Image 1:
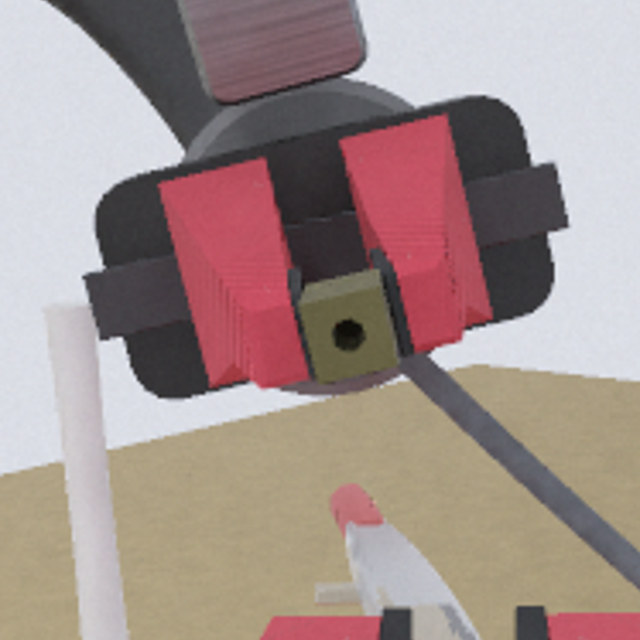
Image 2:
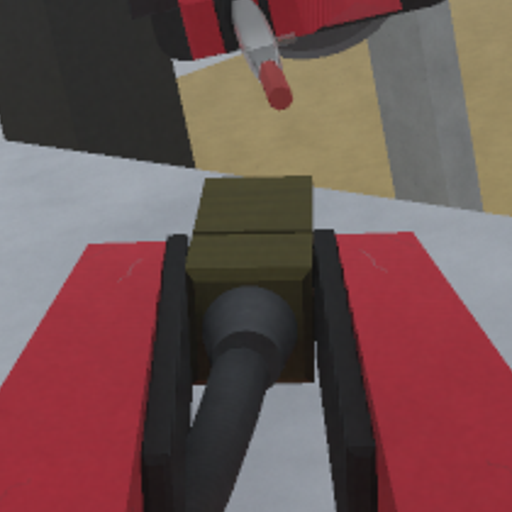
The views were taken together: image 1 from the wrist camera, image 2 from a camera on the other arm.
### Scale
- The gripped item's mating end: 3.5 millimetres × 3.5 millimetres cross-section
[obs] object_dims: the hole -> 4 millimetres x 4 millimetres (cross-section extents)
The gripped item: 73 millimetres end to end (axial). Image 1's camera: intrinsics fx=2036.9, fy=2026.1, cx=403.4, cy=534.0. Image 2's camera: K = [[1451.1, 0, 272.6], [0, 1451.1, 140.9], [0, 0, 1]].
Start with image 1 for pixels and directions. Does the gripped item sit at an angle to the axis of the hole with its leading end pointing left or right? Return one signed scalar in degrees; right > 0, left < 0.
-7.1
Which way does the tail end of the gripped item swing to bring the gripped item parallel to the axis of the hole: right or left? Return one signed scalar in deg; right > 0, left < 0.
-7.1
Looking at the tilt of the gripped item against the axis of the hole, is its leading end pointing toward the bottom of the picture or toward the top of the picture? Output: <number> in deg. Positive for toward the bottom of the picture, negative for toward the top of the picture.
1.1
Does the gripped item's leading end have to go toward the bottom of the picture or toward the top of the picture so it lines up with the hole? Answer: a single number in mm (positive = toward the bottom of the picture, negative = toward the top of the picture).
-6.1
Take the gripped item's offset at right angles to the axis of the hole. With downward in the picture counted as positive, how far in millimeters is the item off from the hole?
+6.1 mm
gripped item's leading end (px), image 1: [349, 502]
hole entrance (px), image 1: [348, 335]
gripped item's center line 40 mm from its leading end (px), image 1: [409, 607]
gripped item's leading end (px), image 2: [280, 98]
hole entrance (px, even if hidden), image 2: [260, 227]
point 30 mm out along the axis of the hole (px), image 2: [269, 137]
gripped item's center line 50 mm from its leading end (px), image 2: [251, 28]
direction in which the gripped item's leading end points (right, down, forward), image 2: [0.10, 0.28, -0.96]
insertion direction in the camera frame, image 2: [-0.03, 0.29, -0.96]
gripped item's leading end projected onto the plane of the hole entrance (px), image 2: [264, 286]
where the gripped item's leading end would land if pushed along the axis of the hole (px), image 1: [358, 384]
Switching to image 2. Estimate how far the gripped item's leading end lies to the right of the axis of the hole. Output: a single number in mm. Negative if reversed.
1.0
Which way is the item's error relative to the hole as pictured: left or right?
Right
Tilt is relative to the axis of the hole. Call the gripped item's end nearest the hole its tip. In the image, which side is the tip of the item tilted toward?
Right
